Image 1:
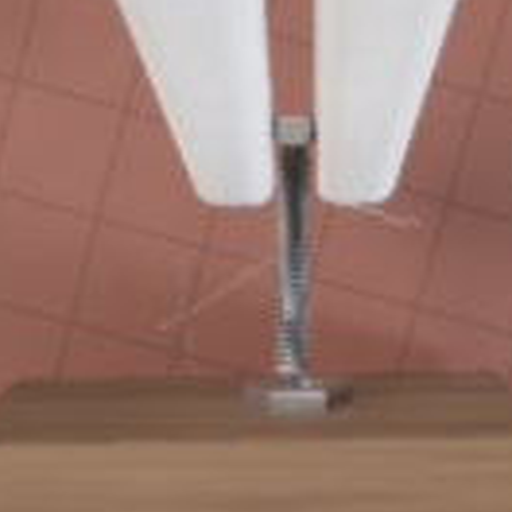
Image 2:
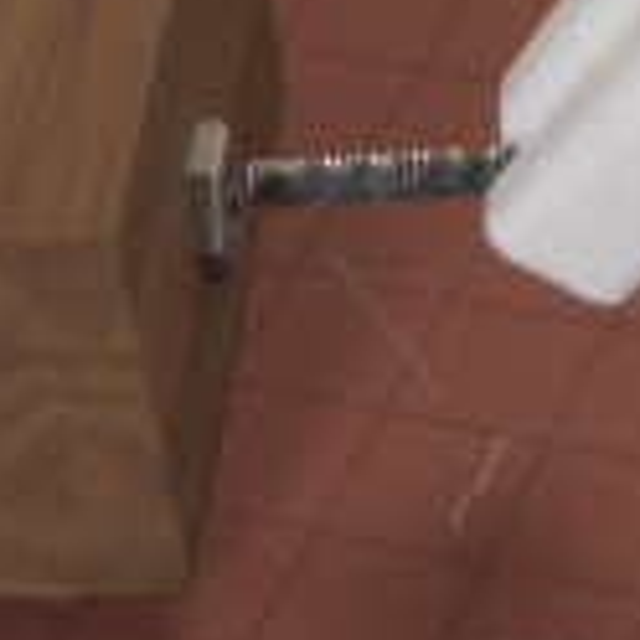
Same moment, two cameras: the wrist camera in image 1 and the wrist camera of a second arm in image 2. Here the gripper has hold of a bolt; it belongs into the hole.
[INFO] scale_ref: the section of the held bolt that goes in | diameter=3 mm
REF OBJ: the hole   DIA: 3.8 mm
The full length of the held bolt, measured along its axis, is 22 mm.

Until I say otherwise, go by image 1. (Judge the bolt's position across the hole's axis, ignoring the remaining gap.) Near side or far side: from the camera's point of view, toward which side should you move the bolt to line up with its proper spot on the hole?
Far side
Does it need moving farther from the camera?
Yes.
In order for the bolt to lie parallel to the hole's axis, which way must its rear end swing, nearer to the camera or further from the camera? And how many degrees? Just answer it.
3 degrees further
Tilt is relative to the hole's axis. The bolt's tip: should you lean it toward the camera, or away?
toward
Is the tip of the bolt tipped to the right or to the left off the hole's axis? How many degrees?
1 degree left
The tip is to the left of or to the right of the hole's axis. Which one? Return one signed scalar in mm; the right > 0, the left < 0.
-0.5
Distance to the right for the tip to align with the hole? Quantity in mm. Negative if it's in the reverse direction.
0.5
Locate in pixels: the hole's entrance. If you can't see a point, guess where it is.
[297, 383]
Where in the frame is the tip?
[291, 370]
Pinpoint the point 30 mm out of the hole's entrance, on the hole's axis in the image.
[291, 38]
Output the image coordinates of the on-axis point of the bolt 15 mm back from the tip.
[293, 199]
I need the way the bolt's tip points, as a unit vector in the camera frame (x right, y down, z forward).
[-0.01, 0.98, 0.20]
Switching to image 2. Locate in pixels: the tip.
[253, 184]
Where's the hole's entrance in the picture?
[232, 202]
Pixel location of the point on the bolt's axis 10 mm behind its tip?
[417, 176]
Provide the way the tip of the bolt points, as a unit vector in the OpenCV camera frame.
[-0.98, 0.04, 0.18]
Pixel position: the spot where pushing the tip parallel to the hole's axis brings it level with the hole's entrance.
[230, 185]
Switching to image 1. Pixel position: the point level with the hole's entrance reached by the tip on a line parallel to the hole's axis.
[292, 385]
